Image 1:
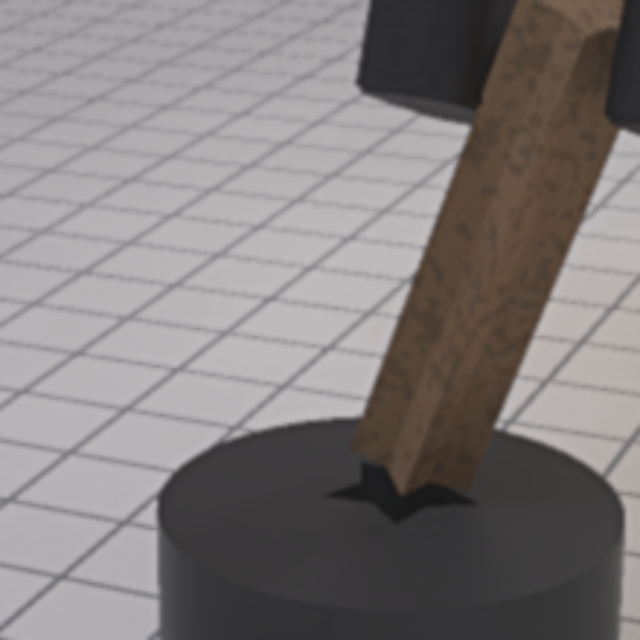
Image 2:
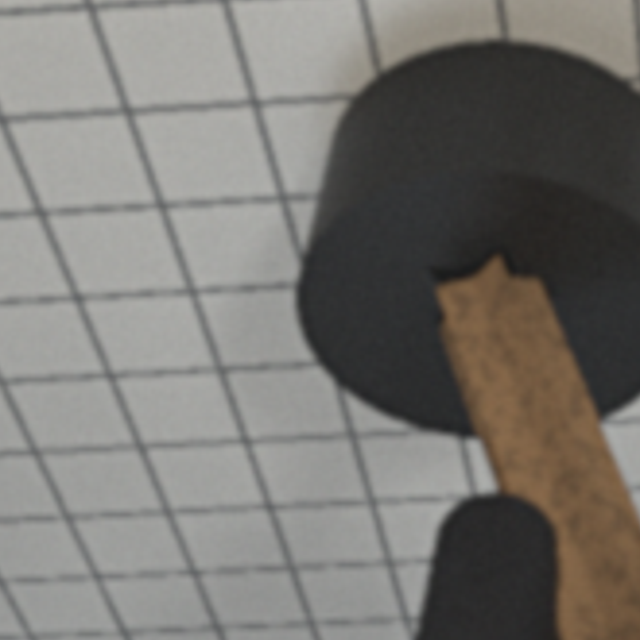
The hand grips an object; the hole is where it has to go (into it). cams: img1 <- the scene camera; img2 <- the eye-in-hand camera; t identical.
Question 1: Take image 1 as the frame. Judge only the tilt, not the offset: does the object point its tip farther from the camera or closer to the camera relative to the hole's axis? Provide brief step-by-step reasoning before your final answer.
If it were straight, the object would be seen about 67° from end-on
It's seen about 54° from end-on
Its rear end leans 67 - 54 = 13° closer to the camera, so its tip points farther from the camera
Answer: Farther

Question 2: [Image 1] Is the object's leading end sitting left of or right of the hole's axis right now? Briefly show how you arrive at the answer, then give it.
Tip at (411, 459), hole at (402, 489)
Gap along the axis ≈ 2.2 mm
Pushed straight in, it lands at (410, 480)
Its miss has a component of 8.1 px right
Scale that way ≈ 10.61 px/mm
Offset = 8.1 / 10.61 = 0.8 mm
Answer: Right

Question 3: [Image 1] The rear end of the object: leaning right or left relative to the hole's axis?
Right

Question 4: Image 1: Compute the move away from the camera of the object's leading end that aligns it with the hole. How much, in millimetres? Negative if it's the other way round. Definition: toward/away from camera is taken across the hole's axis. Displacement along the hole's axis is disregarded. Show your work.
Image 1: tip at (411, 459), hole at (402, 489)
Image 2: tip at (483, 294), hole at (487, 294)
Let g be the gap along the axis, d the offset away from image 1's camera, and s the offset to the right in image 1
s ≈ 0.8 mm
In image 1 it looks 2.9 mm out along the axis: 0.91 g + 0.41 d = 2.9
In image 2 it looks 0.1 mm out along the axis: 0.73 g - 0.58 d - 0.36 s = 0.1
Solving: g = 2.2 mm, d = 2.1 mm
Answer: -2.1
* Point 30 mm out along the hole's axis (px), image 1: (407, 187)
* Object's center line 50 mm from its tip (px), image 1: (591, 6)
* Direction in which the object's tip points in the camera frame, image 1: [-0.23, 0.80, 0.56]
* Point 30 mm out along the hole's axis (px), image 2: (464, 528)
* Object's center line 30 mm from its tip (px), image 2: (575, 532)
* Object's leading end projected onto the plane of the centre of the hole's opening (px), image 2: (484, 279)

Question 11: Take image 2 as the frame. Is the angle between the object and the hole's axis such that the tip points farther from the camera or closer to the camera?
Closer

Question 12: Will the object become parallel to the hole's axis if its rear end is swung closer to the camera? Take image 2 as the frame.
Yes
